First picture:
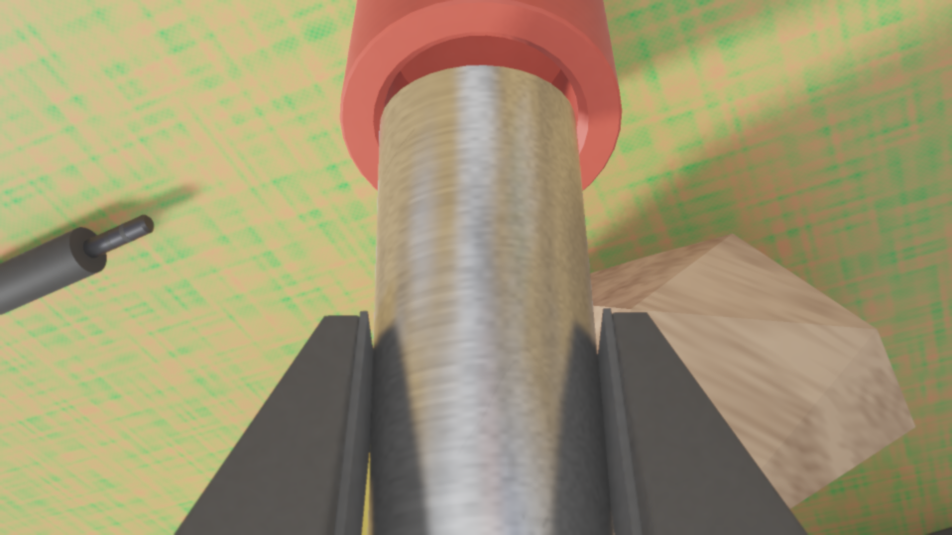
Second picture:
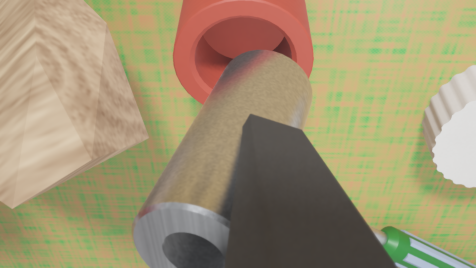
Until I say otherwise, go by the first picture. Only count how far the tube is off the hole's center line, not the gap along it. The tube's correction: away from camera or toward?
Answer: Away from the camera.
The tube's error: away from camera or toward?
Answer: Toward the camera.
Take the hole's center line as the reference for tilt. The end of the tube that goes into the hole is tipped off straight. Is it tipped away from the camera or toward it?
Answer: toward
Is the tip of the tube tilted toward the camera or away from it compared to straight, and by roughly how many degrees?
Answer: Toward the camera, 16.0°
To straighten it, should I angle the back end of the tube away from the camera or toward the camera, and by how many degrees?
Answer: Toward the camera, 16.0 degrees
